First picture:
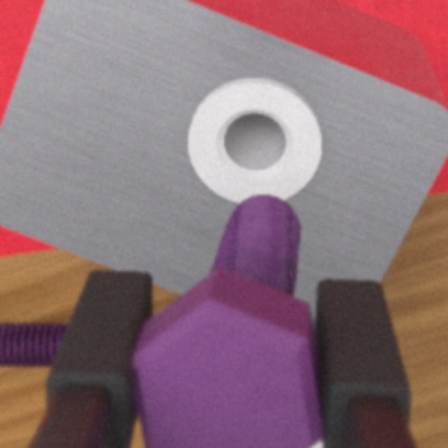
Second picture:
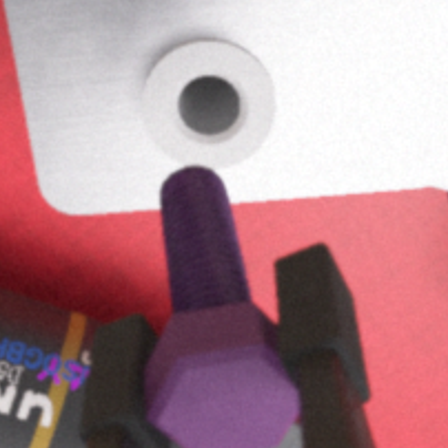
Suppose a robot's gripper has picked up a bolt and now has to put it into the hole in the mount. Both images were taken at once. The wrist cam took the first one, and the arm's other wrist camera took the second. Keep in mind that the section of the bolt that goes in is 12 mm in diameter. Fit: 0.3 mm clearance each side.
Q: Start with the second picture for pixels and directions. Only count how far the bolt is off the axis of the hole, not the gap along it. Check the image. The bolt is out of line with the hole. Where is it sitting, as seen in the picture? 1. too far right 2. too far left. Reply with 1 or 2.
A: 2

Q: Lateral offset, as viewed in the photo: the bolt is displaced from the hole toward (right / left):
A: Left
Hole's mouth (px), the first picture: (254, 145)
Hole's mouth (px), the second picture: (209, 107)
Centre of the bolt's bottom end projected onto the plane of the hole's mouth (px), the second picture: (198, 122)

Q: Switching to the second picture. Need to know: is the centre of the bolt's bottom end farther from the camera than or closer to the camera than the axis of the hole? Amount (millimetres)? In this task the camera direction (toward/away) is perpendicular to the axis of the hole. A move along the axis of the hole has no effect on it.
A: Farther, 3 mm

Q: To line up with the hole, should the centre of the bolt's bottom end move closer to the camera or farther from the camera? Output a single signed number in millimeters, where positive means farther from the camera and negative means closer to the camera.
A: -3

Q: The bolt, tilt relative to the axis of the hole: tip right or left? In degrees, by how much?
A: Left, 7.6°

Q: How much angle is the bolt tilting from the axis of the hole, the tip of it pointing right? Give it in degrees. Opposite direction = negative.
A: -7.6

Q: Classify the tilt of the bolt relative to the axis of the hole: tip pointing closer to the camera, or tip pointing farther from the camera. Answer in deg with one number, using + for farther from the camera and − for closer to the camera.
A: -7.9
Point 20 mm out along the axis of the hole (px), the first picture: (249, 194)
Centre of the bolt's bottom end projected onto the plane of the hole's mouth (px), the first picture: (271, 137)
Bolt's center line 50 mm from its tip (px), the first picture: (226, 394)
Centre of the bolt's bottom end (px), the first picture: (264, 228)
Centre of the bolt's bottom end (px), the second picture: (192, 193)
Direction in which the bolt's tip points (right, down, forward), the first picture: [0.08, -0.11, 0.99]
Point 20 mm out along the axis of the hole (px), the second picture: (207, 145)
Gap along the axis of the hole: 34 mm
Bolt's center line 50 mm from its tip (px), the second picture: (228, 399)
